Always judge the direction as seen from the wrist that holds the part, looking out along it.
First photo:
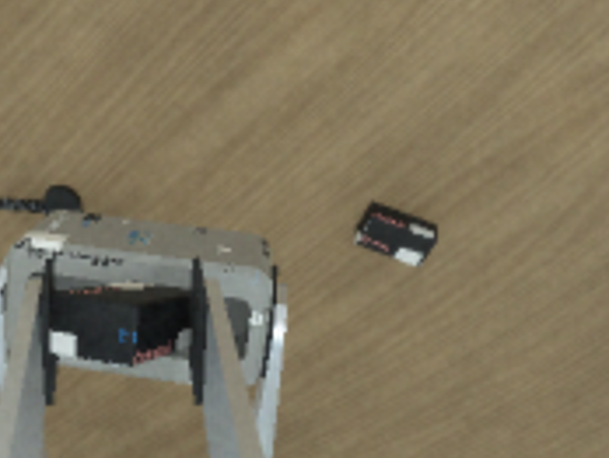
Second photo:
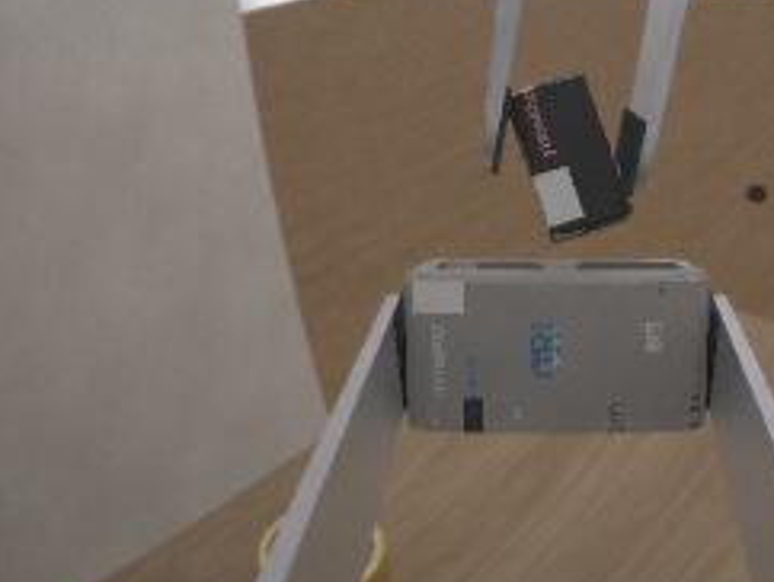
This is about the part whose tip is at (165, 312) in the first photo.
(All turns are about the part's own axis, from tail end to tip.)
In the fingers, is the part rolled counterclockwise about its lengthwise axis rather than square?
No
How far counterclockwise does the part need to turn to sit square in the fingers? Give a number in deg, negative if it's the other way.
6
